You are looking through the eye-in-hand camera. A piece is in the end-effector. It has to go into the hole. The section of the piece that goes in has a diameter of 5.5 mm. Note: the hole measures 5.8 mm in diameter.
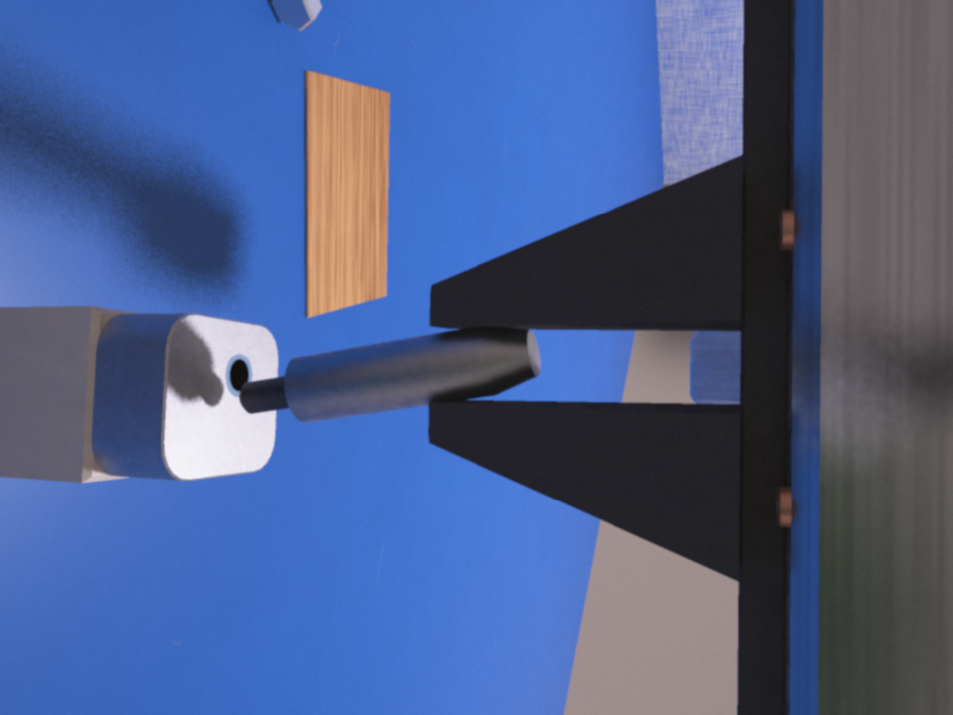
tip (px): [246, 398]
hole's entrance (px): [239, 375]
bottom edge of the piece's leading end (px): [247, 410]
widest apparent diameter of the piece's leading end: 22 px
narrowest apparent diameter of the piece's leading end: 13 px
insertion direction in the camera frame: [-0.95, -0.01, 0.31]
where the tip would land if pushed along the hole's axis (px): [224, 398]
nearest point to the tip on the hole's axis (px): [260, 375]
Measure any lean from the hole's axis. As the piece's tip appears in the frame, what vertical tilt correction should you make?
Tip tilted up
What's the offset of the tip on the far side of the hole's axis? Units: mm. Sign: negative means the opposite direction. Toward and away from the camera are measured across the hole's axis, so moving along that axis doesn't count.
-4
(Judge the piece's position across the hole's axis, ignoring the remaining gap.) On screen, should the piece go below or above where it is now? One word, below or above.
above
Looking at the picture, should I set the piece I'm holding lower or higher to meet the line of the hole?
higher
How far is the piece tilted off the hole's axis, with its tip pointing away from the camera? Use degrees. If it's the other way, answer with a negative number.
0
